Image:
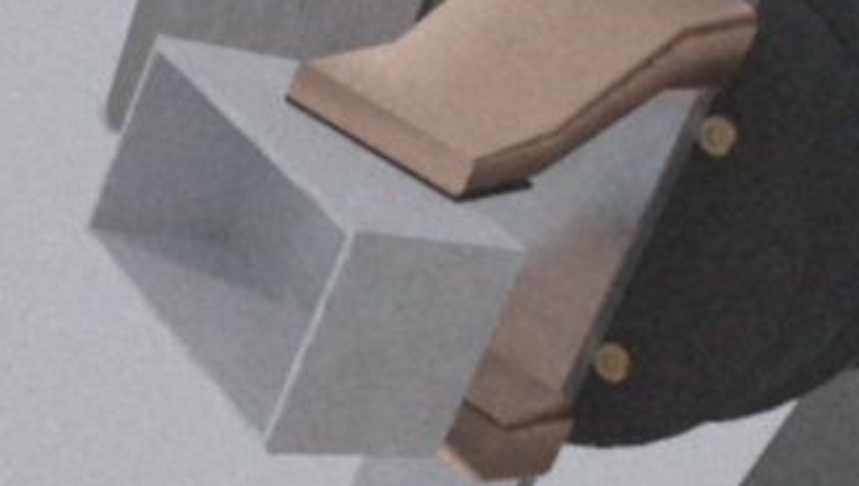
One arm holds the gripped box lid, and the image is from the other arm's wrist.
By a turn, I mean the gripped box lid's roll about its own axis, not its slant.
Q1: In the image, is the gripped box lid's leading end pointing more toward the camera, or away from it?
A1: toward
